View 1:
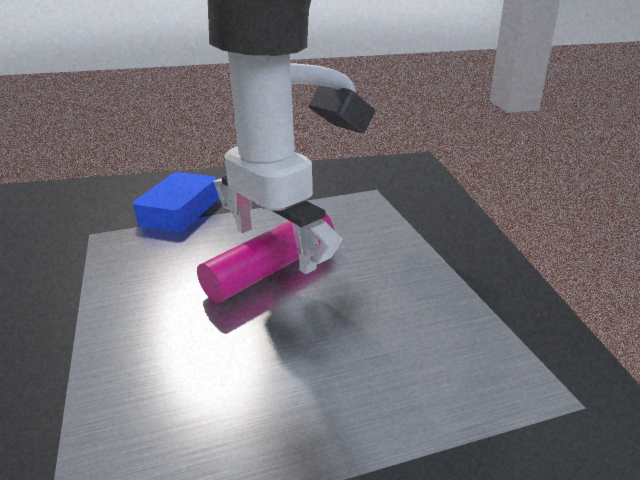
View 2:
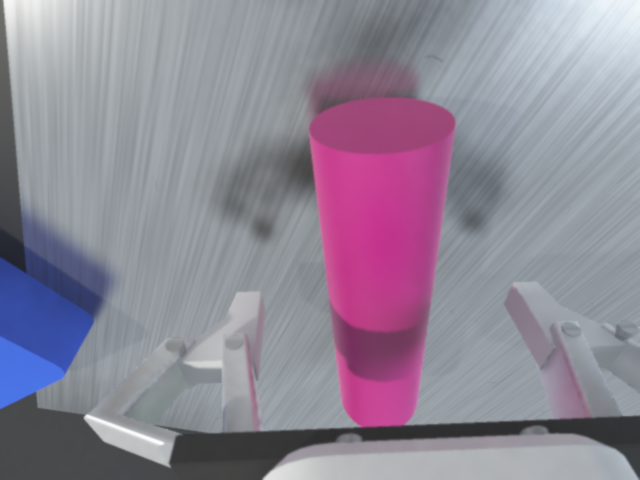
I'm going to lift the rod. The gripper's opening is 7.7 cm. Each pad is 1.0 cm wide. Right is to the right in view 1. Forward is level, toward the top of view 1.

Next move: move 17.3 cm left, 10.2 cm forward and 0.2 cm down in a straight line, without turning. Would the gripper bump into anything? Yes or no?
Yes
